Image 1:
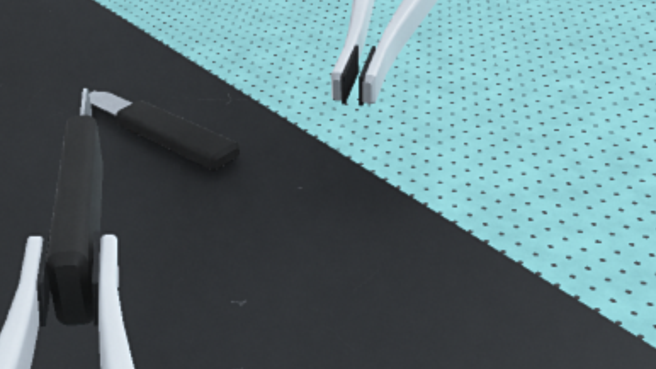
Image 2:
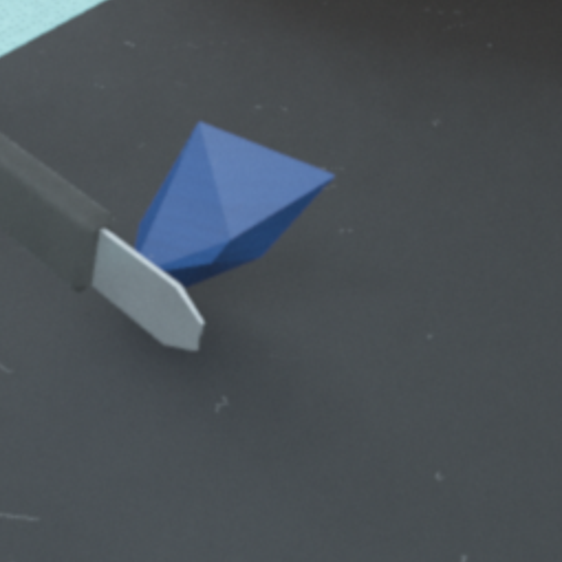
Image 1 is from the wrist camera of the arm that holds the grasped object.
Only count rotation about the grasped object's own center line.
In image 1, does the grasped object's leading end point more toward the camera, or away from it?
away
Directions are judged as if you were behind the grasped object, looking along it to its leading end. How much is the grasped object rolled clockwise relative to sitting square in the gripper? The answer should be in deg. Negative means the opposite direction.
-6
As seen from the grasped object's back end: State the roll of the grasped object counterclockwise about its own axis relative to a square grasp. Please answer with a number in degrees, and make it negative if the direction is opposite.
6
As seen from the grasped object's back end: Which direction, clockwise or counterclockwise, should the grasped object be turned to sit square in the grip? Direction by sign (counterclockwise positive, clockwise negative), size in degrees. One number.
-6
